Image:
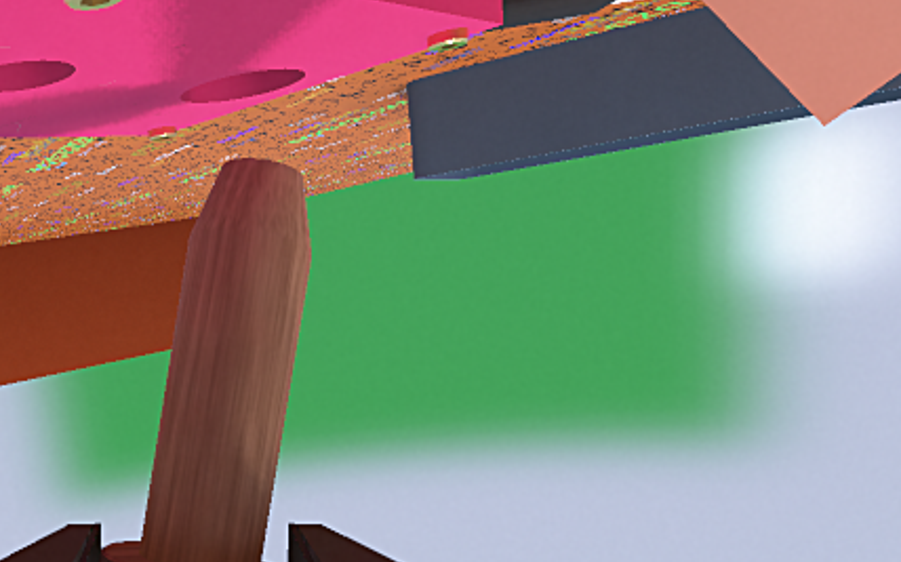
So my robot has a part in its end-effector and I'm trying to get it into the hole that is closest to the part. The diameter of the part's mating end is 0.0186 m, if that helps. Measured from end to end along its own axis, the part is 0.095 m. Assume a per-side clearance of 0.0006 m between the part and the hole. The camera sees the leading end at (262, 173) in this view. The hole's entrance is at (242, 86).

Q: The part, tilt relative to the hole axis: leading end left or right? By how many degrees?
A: Right, 17°
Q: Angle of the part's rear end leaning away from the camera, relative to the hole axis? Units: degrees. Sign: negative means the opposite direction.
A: -14
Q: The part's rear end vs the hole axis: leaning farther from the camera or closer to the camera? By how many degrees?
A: Closer, 14°
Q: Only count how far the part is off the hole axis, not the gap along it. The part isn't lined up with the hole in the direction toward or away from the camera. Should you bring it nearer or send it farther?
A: Farther
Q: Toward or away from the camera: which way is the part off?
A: Toward the camera
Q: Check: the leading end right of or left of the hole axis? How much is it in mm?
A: Right, 1 mm
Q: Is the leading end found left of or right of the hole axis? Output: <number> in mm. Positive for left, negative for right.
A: -1
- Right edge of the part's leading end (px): (303, 178)
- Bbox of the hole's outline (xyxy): [180, 68, 305, 102]
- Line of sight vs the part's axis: 72°
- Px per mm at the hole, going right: 6.4
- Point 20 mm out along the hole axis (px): (259, 218)
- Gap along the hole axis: 14 mm
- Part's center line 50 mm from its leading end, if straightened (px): (301, 489)
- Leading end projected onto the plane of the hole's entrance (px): (249, 73)
